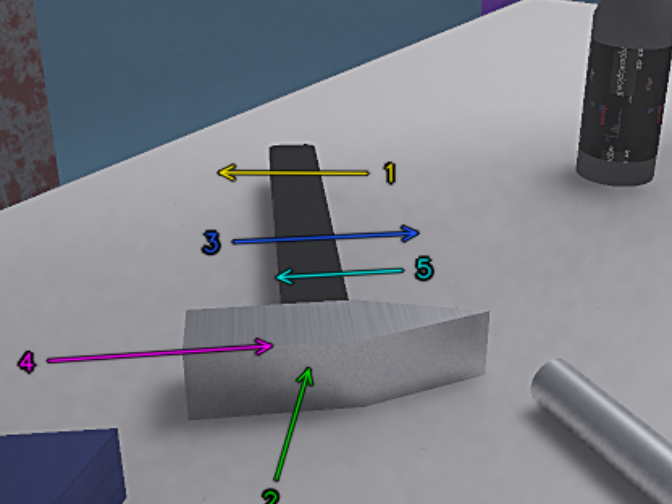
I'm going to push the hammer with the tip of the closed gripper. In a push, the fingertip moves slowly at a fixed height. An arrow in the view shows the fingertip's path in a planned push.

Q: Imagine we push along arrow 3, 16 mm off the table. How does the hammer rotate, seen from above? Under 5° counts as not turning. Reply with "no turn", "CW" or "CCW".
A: CW
